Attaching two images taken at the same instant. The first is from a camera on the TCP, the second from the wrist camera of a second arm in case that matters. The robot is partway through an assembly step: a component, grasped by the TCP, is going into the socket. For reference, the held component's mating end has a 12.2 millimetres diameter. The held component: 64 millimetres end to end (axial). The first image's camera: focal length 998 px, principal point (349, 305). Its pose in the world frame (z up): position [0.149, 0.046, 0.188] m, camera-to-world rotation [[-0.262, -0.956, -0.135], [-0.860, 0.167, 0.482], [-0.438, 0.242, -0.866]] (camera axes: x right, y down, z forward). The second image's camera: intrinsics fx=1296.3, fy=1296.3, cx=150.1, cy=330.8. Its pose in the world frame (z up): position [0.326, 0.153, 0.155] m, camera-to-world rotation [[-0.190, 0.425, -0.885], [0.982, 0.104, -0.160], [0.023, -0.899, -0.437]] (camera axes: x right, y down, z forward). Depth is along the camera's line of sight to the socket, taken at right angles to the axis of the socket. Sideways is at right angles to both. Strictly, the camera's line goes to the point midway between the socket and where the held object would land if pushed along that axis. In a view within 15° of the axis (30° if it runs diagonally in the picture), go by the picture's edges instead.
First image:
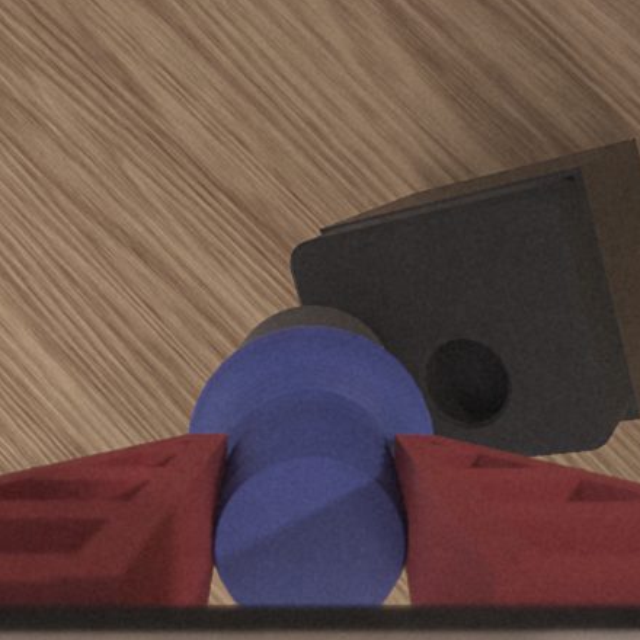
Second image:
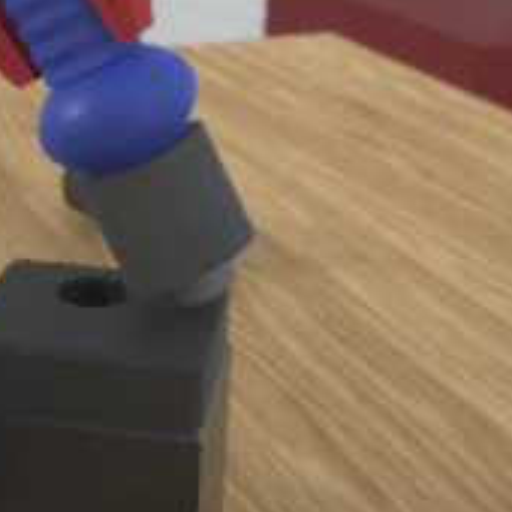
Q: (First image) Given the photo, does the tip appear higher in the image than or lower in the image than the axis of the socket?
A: higher
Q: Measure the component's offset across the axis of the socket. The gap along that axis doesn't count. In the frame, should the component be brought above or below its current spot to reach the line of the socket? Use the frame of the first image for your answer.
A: Below
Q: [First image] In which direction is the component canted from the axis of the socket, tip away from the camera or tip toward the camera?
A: away
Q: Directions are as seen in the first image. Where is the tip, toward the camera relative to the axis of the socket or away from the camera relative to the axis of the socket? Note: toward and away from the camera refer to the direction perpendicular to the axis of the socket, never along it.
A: away
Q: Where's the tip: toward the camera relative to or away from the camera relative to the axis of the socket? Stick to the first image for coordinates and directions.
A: away
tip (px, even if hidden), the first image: (311, 377)
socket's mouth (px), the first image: (464, 382)
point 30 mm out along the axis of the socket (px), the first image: (379, 460)
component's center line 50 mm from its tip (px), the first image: (310, 491)
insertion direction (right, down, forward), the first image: [0.44, -0.24, 0.87]
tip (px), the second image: (207, 290)
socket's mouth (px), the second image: (93, 291)
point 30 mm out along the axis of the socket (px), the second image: (94, 133)
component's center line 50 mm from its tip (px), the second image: (76, 28)
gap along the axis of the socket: 5 mm
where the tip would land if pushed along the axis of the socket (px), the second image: (206, 315)
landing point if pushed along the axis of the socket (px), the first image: (326, 367)
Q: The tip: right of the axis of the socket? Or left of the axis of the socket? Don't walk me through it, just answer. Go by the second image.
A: right
